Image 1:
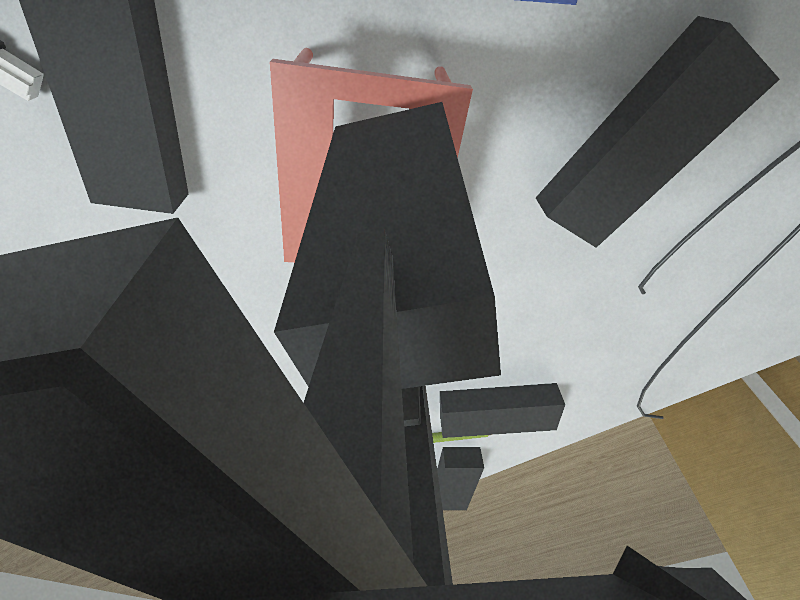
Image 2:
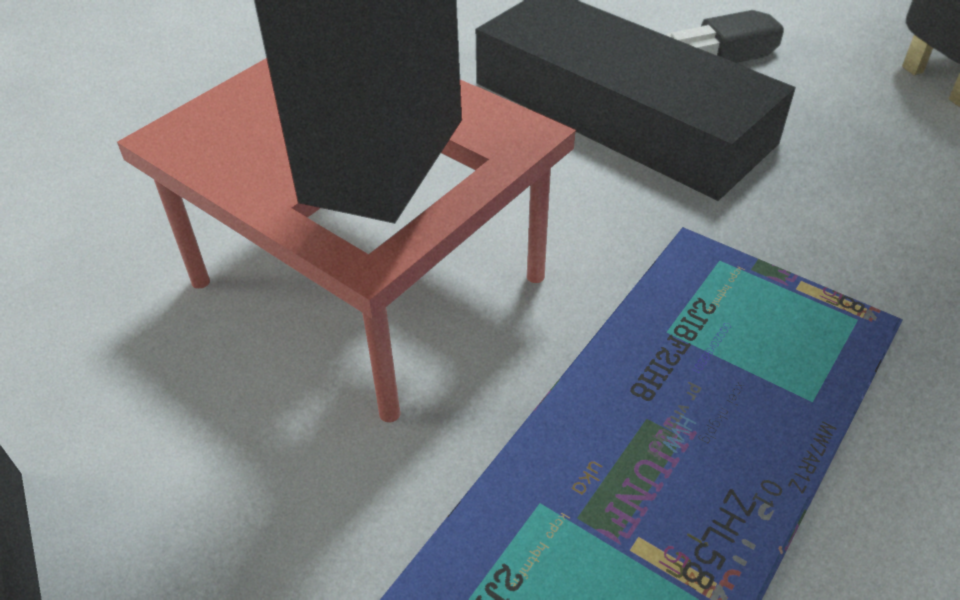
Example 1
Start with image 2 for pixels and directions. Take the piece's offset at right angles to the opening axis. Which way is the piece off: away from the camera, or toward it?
toward
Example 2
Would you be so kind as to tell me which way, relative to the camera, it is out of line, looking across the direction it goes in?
Toward the camera
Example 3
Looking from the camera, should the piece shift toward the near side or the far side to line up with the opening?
Far side
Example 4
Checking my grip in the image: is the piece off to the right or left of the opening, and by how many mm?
Left, 1 mm
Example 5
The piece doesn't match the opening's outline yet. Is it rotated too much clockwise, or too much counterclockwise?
It's rotated too much counterclockwise.
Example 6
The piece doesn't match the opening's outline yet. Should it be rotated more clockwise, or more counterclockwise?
It should be rotated more clockwise.
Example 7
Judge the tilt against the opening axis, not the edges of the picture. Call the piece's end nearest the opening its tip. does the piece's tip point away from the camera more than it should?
no
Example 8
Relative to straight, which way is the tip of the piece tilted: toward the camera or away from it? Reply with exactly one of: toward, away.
toward
